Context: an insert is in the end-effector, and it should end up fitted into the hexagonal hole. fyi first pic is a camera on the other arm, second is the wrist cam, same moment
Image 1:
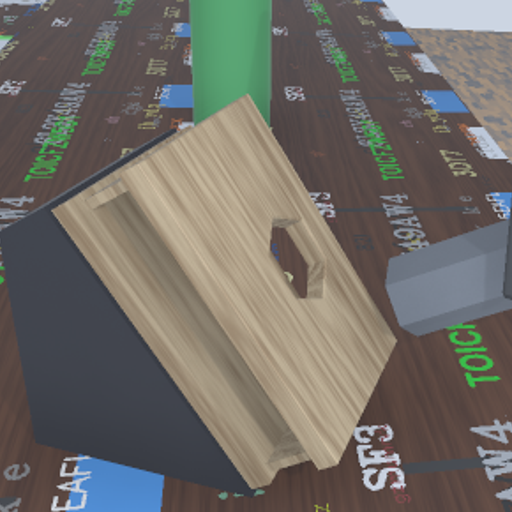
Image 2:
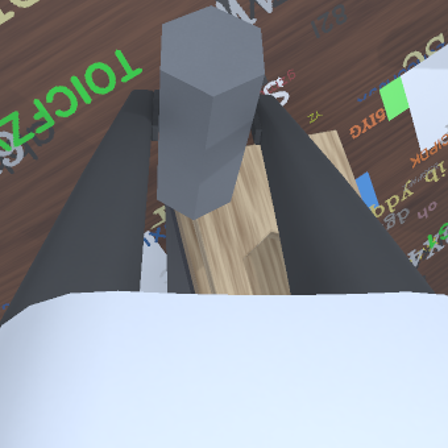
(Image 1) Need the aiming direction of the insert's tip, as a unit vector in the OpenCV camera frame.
[-0.91, 0.30, 0.30]
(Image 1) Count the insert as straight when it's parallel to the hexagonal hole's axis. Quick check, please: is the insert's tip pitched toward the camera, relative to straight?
Yes
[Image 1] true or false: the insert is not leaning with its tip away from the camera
true
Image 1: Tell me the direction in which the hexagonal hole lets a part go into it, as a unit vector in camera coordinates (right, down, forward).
[-0.85, 0.34, 0.40]
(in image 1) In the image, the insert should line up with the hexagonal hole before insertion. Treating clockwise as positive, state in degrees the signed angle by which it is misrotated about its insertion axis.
+15°
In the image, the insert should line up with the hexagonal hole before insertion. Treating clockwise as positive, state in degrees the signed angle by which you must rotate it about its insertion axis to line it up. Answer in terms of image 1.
-15°
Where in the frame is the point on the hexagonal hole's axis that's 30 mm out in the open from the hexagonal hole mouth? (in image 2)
[312, 245]
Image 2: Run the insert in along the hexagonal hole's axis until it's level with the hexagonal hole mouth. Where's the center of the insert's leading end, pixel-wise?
[189, 193]
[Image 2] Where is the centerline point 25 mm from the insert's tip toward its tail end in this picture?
[199, 145]
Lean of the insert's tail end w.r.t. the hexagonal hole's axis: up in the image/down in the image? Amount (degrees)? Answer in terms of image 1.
3° down
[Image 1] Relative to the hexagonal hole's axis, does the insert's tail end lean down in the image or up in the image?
down
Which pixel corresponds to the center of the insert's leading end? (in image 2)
[194, 181]
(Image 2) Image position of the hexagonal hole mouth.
[283, 270]
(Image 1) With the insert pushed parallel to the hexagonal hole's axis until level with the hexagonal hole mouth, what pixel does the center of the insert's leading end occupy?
[378, 307]
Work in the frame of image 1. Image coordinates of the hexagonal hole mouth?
[299, 257]
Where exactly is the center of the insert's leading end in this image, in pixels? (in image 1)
[403, 297]
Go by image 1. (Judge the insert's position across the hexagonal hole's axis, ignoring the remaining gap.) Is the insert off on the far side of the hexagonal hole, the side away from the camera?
Yes
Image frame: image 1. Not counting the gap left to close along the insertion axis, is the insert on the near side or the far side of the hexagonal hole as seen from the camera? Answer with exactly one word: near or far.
far
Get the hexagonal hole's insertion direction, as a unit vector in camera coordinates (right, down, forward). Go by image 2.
[-0.09, 0.52, 0.85]
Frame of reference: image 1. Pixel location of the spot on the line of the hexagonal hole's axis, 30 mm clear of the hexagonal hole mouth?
[378, 224]
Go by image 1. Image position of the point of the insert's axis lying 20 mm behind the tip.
[455, 281]
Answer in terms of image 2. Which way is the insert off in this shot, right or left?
It's off to the left.
